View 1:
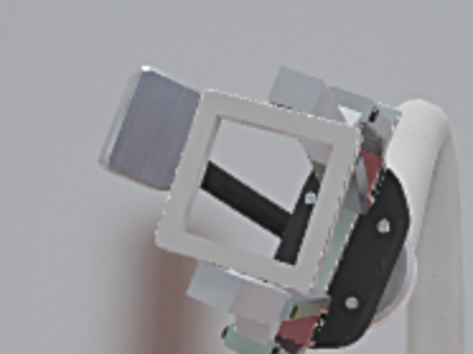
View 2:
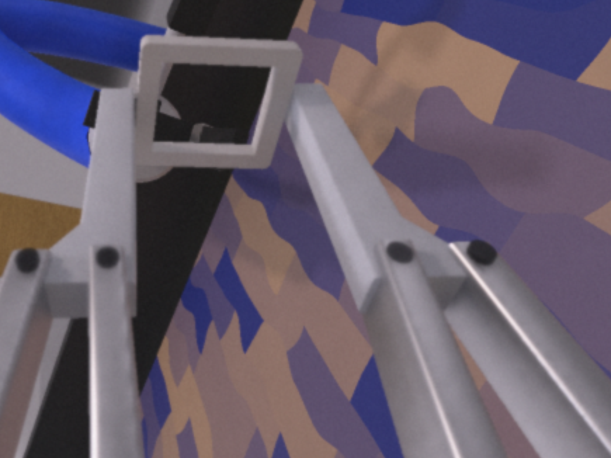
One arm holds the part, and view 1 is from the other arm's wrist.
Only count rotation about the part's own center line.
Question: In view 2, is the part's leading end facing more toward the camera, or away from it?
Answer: Away
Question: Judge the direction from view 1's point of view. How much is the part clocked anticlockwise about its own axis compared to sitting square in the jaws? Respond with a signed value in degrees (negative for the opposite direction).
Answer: +5.1
